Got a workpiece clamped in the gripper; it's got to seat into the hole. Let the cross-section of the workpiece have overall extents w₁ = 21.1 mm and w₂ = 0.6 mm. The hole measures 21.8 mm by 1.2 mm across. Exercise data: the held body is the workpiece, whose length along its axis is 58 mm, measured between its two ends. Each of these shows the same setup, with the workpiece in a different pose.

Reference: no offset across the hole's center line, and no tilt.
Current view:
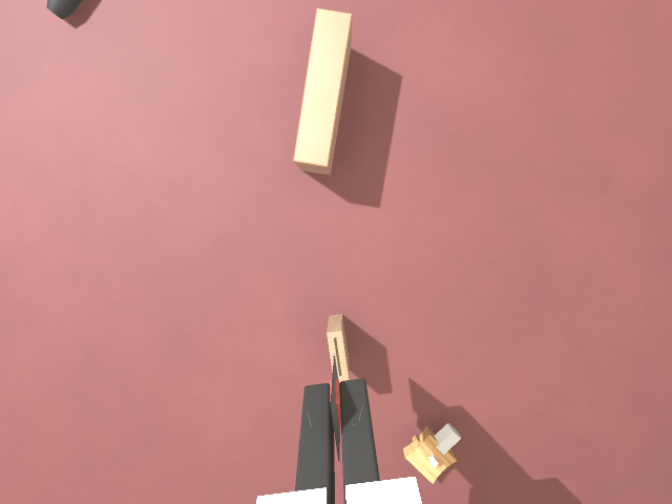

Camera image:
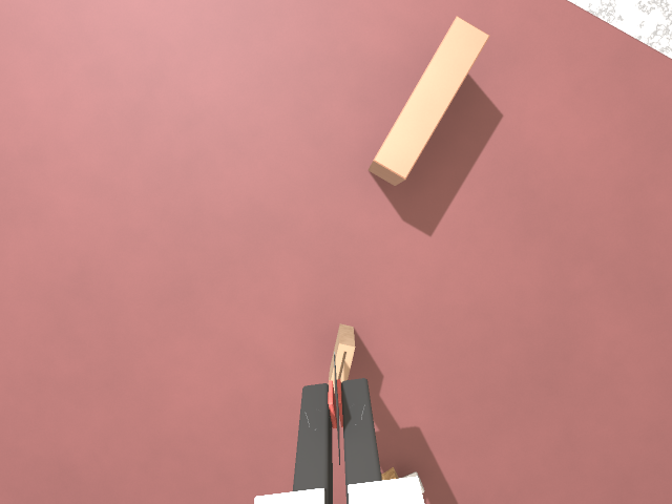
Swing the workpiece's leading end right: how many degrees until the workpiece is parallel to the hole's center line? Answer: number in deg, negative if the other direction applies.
2.8
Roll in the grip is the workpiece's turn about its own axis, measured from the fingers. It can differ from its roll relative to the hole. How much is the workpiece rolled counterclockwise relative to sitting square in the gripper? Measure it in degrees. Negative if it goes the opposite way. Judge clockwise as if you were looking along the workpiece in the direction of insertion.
-7.0
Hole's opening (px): [341, 372]
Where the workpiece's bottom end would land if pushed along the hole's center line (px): [335, 364]

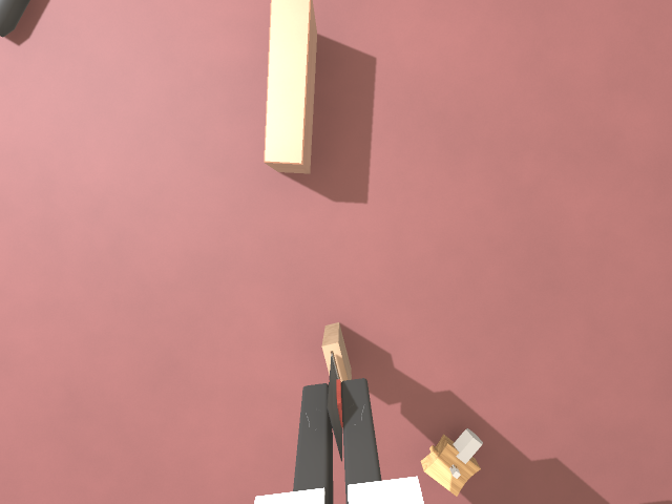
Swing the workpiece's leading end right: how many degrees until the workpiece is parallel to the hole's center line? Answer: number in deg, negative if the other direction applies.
0.0
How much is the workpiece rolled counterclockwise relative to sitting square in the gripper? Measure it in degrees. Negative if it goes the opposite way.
6.1
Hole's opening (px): [337, 372]
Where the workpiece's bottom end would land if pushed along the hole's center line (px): [337, 371]
